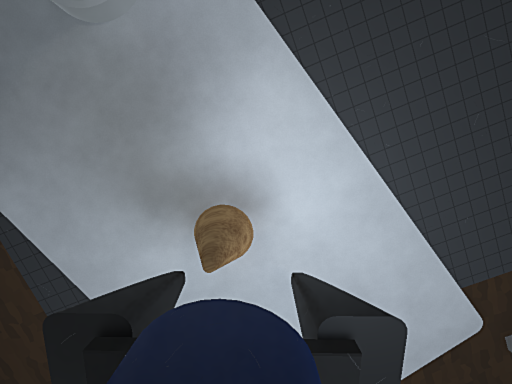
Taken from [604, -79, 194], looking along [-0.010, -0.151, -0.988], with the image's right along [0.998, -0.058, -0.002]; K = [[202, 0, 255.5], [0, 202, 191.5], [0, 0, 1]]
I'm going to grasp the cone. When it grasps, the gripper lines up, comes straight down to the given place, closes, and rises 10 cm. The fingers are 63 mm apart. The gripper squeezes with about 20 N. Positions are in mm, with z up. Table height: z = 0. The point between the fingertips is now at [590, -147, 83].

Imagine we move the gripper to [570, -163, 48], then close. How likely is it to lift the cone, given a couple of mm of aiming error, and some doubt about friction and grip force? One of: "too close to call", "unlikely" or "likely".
unlikely

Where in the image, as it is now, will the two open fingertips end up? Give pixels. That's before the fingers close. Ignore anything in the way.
[177, 272] and [258, 272]

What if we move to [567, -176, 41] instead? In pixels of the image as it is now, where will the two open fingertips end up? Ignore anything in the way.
[179, 282] and [256, 283]

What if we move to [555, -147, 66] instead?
[142, 266] and [235, 267]

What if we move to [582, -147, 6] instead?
[204, 232] and [269, 233]

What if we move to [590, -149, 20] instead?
[209, 240] and [279, 240]
